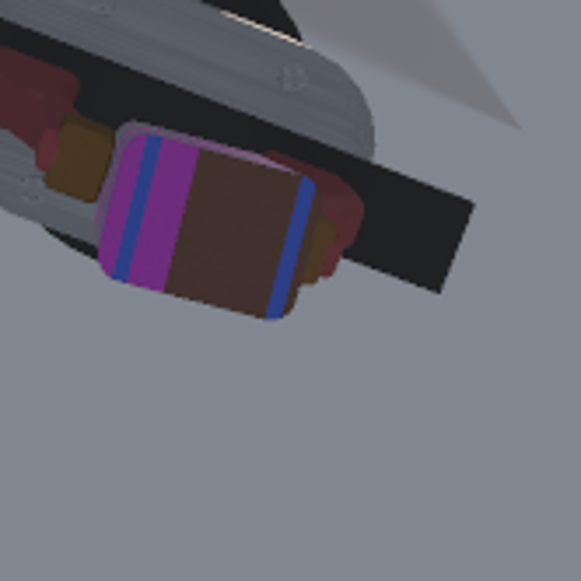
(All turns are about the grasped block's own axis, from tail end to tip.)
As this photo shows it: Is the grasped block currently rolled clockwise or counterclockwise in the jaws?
Counterclockwise

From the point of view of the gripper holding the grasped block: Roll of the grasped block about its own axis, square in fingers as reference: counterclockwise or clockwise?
Clockwise

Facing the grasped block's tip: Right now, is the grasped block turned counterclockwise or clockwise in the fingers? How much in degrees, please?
Counterclockwise, 6 degrees

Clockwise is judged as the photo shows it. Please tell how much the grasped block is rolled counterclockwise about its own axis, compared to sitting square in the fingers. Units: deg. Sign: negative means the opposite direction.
+6
